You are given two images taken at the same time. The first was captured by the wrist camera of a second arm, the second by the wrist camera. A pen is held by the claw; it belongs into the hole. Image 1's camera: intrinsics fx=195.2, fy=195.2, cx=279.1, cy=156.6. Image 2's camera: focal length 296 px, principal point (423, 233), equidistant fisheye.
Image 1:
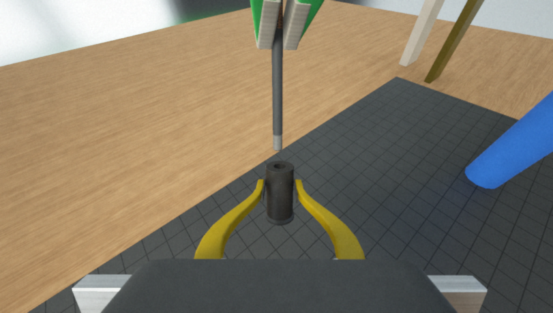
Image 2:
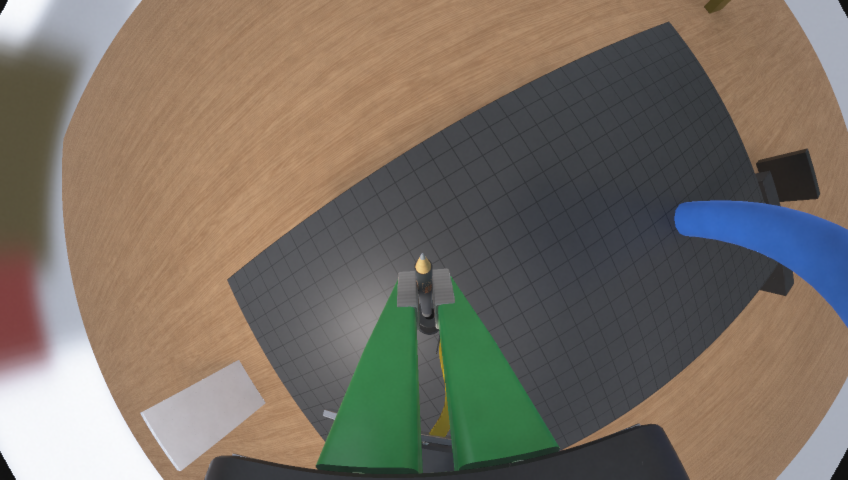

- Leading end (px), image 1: (277, 149)
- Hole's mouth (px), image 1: (279, 166)
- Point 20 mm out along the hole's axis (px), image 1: (279, 142)
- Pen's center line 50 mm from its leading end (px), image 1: (277, 81)
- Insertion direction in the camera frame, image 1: [0.00, 0.93, 0.37]
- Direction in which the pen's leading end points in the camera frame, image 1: [0.00, 0.93, 0.37]
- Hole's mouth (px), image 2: (429, 313)
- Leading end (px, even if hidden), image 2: (426, 312)
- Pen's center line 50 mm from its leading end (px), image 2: (425, 298)
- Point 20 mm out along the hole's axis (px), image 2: (429, 309)
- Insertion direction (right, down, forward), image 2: [0.02, 0.42, 0.91]
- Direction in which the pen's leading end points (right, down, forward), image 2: [0.02, 0.42, 0.91]
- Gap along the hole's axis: 15.0 mm
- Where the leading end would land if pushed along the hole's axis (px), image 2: (426, 315)
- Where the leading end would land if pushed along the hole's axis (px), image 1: (277, 167)
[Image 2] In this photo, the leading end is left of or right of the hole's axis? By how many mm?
Left, 1.9 mm
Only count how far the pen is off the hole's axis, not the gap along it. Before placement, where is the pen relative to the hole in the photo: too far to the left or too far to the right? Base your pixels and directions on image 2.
It's too far to the left.
